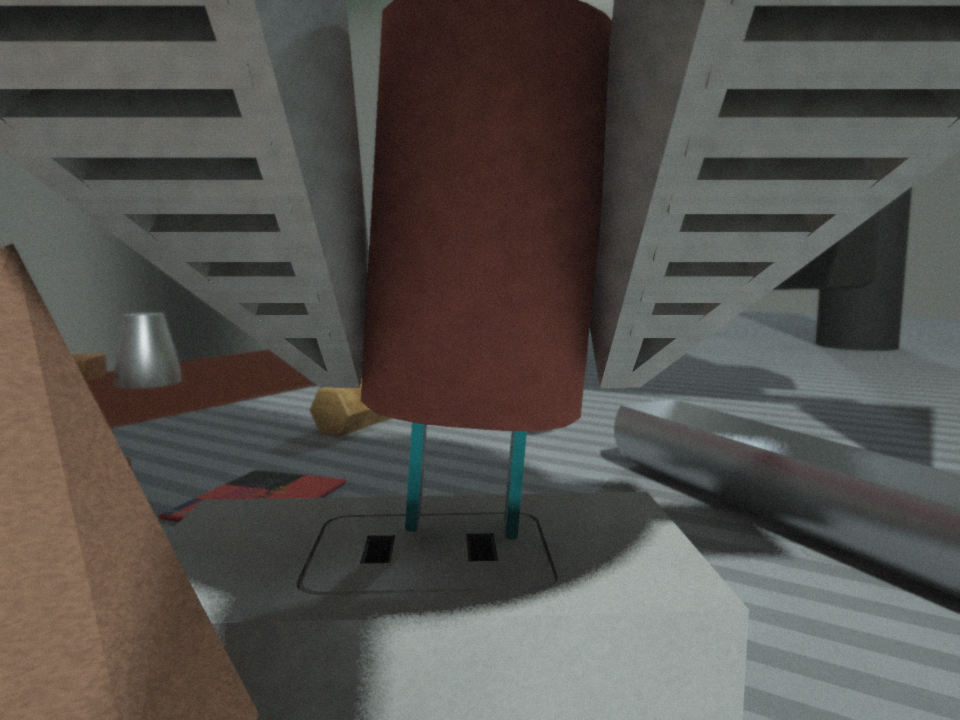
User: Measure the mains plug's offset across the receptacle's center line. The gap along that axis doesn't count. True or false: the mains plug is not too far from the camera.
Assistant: False
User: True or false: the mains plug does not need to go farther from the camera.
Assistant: True
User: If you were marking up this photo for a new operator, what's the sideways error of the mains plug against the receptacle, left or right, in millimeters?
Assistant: Right, 4.0 mm
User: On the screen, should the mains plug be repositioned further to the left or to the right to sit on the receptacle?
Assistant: It should be repositioned further to the left.
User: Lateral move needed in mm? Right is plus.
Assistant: -4.0 mm
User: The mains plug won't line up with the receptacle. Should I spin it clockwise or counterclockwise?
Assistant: Spin it 3° counterclockwise.
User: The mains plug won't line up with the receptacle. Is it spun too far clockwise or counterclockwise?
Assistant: It's spun 3° too far clockwise.
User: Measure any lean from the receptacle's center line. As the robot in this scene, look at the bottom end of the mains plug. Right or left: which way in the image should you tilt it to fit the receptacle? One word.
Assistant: right
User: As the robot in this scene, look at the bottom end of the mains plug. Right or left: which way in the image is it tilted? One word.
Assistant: left
